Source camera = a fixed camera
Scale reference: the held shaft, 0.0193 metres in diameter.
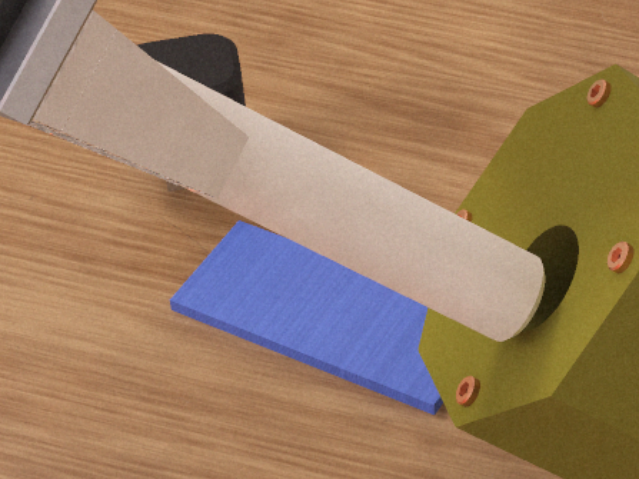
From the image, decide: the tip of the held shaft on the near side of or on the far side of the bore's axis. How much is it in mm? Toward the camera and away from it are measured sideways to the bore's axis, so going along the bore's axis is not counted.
3.5 mm to the near side
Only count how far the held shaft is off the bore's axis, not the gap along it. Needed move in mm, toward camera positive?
-3.5 mm
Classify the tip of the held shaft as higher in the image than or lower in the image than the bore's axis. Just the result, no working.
lower
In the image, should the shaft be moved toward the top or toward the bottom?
Top
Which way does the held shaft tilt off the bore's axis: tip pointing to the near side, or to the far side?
near side
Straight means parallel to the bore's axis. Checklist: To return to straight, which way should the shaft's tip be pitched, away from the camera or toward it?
The tip should be pitched 6° away from the camera.
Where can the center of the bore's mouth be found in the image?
(541, 277)
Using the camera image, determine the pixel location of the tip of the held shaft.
(523, 301)
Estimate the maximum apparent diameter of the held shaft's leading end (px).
77
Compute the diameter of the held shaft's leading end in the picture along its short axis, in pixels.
30
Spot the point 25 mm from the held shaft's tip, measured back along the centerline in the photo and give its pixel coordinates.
(423, 251)
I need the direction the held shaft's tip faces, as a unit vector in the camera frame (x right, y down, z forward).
[0.82, 0.47, 0.32]
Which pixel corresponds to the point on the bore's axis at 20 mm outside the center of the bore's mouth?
(467, 238)
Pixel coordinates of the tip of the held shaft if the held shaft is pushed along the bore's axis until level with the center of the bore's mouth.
(535, 308)
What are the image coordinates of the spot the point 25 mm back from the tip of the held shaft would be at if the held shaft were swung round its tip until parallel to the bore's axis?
(428, 252)
